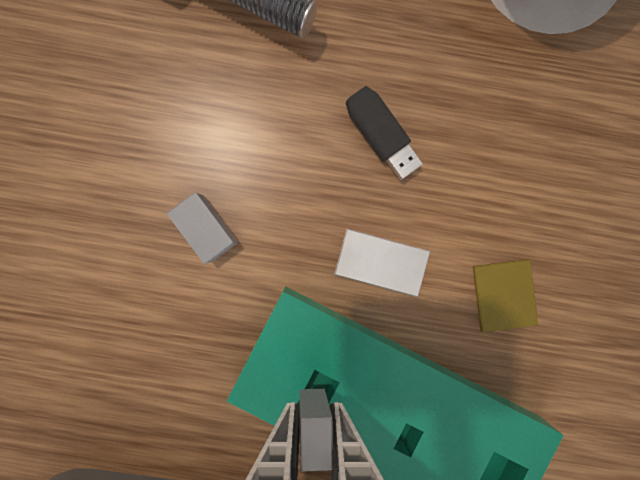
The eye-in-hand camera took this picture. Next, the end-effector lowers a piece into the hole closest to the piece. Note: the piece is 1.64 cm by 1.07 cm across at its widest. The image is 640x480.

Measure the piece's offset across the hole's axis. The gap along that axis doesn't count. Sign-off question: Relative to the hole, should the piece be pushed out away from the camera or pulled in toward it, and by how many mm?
In toward the camera, 2.7 mm

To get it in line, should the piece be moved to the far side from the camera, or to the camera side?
To the camera side, 2.7 mm.

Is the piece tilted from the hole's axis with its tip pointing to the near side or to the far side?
far side

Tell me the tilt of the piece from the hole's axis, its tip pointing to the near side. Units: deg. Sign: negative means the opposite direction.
-8

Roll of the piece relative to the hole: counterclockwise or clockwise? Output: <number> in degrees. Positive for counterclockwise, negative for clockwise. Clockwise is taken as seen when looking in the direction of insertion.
27

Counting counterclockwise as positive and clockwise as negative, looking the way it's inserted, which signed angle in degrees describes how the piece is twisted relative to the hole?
27°

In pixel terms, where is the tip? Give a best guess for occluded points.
[311, 409]

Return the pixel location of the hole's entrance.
[317, 394]

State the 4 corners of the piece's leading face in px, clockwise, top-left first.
[300, 390], [323, 389], [323, 427], [300, 428]

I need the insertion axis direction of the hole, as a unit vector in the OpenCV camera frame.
[-0.02, 0.00, 1.00]

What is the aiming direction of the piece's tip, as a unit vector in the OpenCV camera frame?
[-0.06, 0.13, 0.99]

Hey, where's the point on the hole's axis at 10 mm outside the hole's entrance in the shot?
[318, 406]

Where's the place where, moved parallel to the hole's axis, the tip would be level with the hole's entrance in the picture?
[311, 400]

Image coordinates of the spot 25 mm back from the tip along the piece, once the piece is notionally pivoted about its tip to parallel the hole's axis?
[312, 448]
